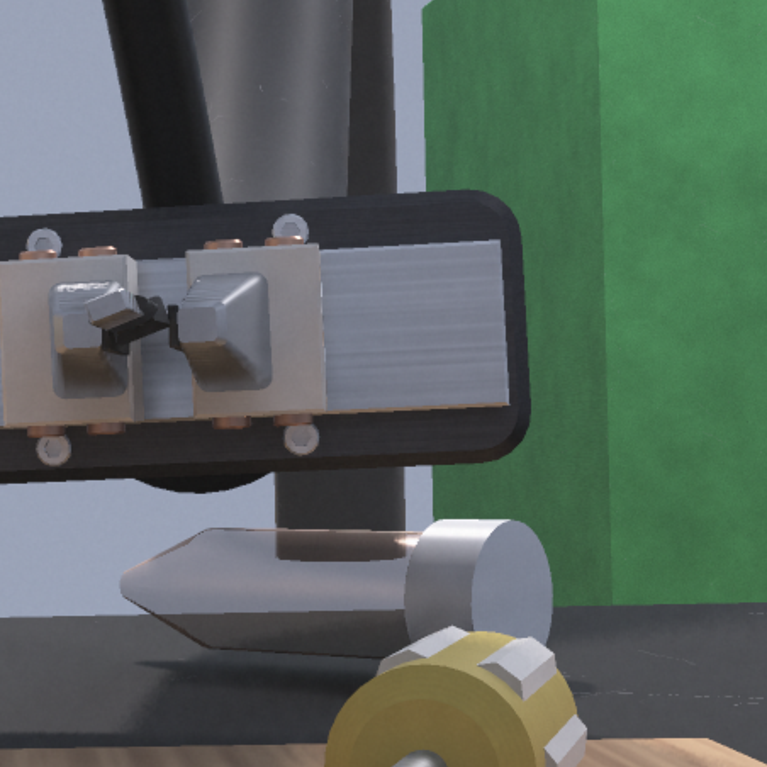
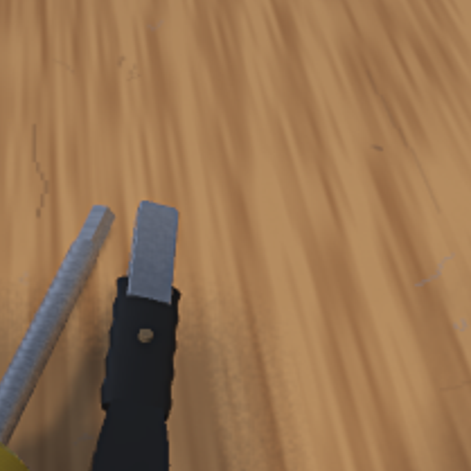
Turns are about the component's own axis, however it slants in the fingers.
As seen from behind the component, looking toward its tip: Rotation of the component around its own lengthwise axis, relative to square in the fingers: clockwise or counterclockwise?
clockwise
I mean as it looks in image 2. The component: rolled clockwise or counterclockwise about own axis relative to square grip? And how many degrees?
clockwise, 19°
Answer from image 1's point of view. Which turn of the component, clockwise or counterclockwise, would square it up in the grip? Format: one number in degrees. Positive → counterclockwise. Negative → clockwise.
-19
